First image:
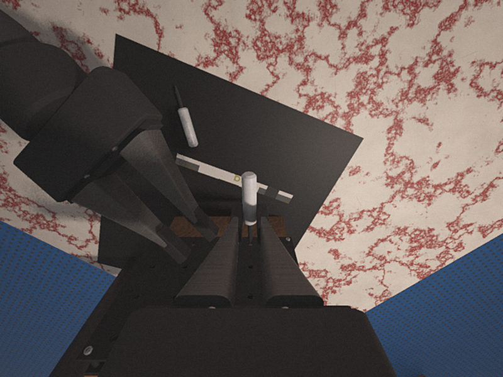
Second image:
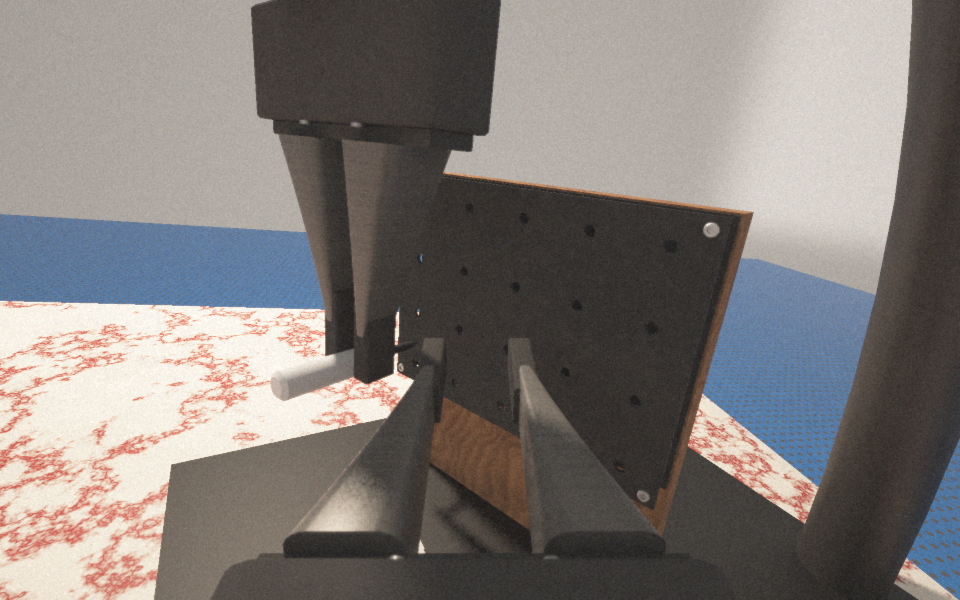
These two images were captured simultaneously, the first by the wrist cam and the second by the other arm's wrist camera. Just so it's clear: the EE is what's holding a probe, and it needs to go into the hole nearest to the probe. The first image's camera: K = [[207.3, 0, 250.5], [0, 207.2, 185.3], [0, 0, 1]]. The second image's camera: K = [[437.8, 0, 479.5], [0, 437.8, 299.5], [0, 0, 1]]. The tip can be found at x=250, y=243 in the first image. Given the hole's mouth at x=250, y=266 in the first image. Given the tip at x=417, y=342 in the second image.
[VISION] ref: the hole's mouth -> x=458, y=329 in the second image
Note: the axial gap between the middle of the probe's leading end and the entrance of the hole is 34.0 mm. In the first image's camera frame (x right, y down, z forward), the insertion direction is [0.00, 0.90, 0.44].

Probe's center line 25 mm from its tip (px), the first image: x=249, y=223
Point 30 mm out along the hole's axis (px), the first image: x=250, y=245
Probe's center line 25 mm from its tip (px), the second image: x=380, y=354
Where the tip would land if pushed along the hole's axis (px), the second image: x=459, y=327
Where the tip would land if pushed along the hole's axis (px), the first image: x=250, y=267
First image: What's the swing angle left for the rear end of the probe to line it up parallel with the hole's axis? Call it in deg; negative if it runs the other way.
-1
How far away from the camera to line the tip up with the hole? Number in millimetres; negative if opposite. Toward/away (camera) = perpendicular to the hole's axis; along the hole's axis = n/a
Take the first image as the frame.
1.3
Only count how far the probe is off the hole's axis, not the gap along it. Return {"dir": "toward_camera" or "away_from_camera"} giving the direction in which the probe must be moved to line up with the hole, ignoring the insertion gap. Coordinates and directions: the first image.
{"dir": "away_from_camera"}
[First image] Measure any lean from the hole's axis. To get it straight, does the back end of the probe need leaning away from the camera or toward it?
Away from the camera
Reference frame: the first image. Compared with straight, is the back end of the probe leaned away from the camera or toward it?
Toward the camera
